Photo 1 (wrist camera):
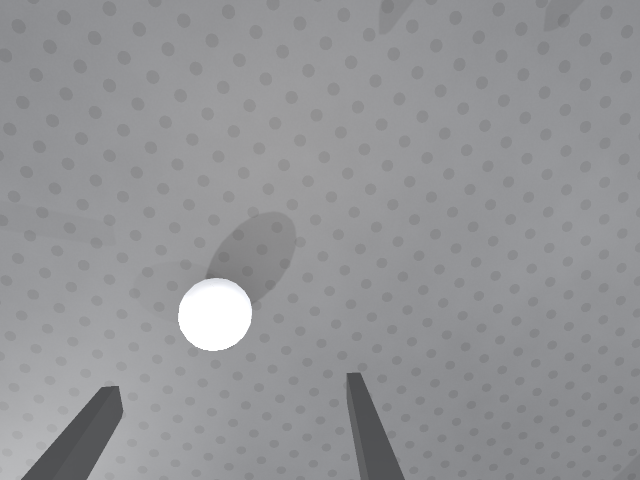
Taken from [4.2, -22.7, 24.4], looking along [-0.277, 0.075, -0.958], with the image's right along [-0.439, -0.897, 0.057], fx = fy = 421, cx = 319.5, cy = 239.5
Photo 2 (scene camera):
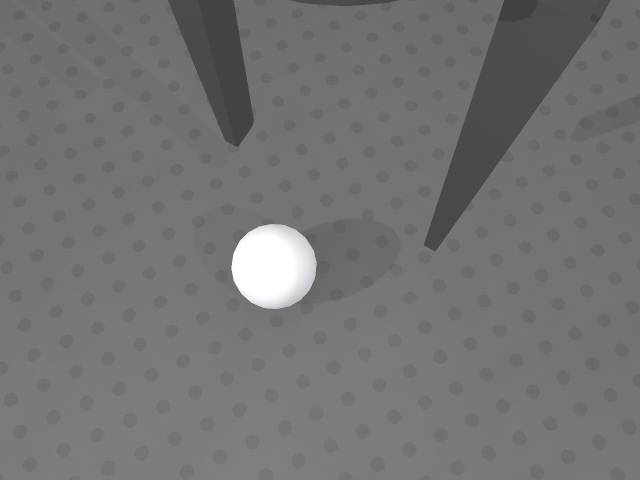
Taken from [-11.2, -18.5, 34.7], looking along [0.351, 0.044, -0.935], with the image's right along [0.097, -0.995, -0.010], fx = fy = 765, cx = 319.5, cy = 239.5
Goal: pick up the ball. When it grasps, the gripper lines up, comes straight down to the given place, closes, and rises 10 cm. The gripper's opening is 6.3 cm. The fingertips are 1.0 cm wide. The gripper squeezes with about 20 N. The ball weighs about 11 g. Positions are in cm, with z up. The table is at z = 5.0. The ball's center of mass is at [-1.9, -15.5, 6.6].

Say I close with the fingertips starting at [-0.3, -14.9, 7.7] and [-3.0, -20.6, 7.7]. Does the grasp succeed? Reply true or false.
false
